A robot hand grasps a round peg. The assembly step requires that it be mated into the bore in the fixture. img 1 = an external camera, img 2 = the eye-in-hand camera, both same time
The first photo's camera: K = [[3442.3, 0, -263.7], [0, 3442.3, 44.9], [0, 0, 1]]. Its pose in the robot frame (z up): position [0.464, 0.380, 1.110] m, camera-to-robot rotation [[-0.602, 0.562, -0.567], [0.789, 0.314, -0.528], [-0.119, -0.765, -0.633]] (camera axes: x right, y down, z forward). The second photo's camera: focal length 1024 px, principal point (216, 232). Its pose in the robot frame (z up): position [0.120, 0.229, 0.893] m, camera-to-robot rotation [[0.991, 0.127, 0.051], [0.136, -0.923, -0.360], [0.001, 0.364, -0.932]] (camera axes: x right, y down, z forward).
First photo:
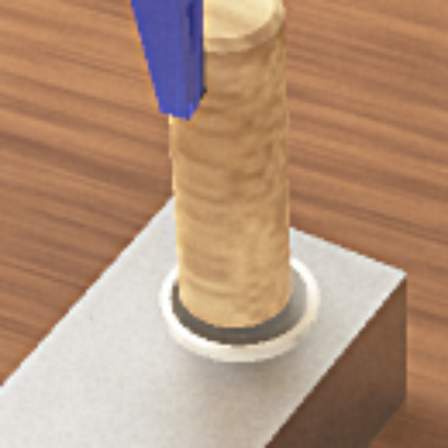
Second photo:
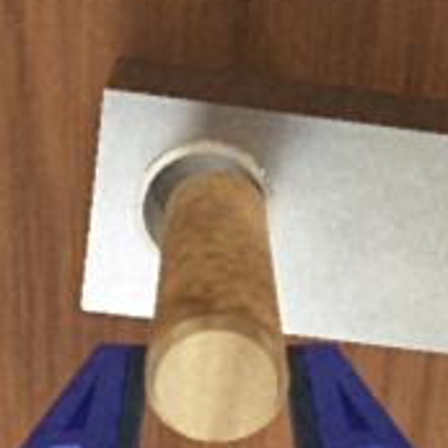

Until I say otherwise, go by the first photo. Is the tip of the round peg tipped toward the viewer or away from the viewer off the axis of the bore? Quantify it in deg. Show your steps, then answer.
Tip at (234, 294)
50 mm back along its center line: (225, 54)
If it were straight, that would be at (225, 53)
The difference has a component of 0.2 px toward the viewer
At about 4.32 px/mm, that's 0.2 / 4.32 = 0.0 mm
Its back end leans asin(0.0 / 50) = 0° that way
Answer: 0 degrees
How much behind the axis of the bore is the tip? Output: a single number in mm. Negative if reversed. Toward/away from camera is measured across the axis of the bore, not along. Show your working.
The first photo: tip at (234, 294), bore at (239, 296)
The second photo: tip at (215, 215), bore at (204, 211)
Let g be the gap along the axis, d the offset away from the first photo's camera, and s the offset to the right in the first photo
s ≈ -0.6 mm
In the first photo it looks 0.4 mm out along the axis: 0.72 g + 0.7 d = 0.4
In the second photo it looks 2.0 mm across the axis (right is positive): -0.9 d - 0.44 s = 2.0
Solving: g = 2.4 mm, d = -1.9 mm
Answer: -1.9
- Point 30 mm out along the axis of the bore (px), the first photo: (234, 156)
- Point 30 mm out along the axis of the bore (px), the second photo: (202, 280)
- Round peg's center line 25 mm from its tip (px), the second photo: (216, 272)
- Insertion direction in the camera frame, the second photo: [0.00, -0.36, 0.93]
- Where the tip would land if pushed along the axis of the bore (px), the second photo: (215, 210)
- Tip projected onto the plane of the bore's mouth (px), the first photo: (235, 305)
